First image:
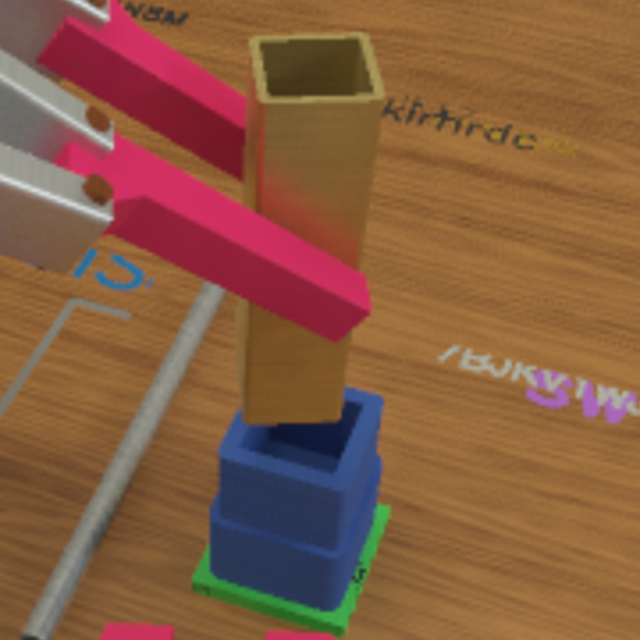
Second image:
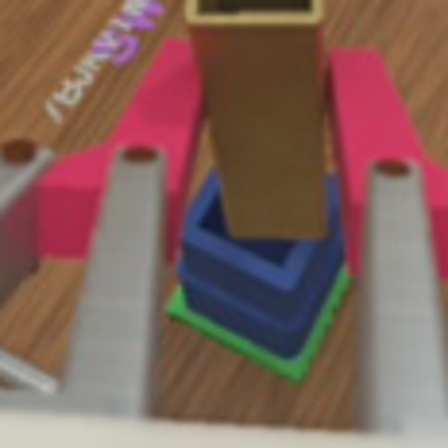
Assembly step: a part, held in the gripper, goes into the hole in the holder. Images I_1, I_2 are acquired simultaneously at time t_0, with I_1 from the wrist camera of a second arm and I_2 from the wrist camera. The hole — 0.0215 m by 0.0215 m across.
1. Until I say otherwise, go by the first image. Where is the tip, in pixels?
(286, 388)
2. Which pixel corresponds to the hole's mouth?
(302, 425)
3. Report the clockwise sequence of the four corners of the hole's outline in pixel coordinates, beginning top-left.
(271, 379), (364, 404), (334, 474), (238, 447)
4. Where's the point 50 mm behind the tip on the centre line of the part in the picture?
(305, 180)
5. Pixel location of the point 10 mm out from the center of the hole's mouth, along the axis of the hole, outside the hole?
(304, 393)
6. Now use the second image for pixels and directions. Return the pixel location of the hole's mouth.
(261, 207)
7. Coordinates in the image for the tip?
(278, 193)
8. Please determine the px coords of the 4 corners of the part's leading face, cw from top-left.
(233, 150), (326, 151), (326, 239), (227, 237)
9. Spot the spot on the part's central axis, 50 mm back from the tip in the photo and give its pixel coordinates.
(264, 53)
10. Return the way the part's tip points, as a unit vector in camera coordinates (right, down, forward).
[0.08, 0.63, 0.77]
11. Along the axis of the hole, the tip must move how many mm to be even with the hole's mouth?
16.4 mm
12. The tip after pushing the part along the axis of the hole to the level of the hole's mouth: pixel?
(279, 226)
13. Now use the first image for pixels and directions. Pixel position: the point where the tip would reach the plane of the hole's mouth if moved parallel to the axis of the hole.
(283, 441)
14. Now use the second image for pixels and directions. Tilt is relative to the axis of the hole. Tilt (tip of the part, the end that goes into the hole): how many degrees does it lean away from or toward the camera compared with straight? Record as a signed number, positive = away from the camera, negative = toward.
-1.5°
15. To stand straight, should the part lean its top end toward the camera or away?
toward
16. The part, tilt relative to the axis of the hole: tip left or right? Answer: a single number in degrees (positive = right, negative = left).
+1.9
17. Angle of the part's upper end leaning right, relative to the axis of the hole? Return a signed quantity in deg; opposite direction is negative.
-1.9
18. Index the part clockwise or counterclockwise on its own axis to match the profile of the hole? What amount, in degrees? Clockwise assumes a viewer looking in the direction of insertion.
Clockwise, 24.9°
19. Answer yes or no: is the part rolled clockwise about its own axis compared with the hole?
No
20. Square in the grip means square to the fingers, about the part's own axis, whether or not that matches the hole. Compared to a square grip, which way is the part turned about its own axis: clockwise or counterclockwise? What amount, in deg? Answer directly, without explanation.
Counterclockwise, 0.1°
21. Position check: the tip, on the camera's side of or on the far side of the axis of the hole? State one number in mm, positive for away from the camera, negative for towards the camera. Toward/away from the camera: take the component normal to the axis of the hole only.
-4.8
